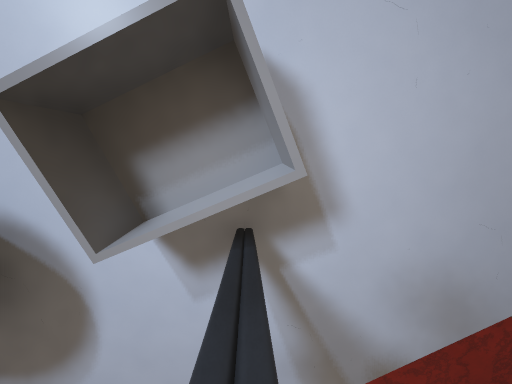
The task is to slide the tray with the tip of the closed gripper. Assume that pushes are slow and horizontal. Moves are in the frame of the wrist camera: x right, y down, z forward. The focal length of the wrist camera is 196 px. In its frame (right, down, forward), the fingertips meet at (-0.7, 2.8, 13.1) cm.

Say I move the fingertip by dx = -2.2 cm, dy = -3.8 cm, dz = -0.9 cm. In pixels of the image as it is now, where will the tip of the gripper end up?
(208, 175)

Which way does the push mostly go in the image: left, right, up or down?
up

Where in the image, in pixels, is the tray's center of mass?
(175, 138)

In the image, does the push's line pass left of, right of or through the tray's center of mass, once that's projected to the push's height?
Through it

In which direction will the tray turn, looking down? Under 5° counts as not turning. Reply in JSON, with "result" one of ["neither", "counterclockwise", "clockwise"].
{"result": "neither"}
